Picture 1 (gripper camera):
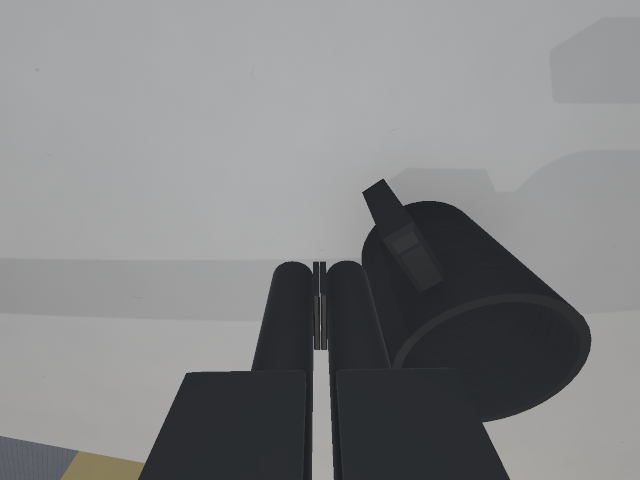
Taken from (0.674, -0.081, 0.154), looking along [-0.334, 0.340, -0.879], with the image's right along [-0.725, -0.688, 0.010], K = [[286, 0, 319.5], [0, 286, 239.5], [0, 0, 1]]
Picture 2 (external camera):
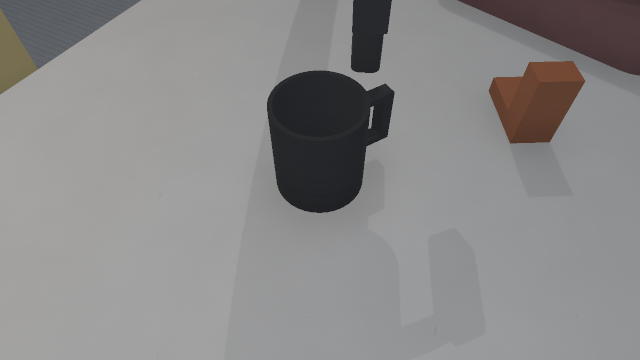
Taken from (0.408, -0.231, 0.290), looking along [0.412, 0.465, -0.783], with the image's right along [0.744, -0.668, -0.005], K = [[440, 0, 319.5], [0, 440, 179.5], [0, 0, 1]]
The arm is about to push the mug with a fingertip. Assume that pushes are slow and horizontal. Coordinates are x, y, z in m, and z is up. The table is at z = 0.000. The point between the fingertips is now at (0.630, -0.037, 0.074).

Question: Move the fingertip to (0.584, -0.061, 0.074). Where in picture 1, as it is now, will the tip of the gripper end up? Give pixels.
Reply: (453, 316)

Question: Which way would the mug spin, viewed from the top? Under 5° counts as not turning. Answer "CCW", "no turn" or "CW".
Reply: CW
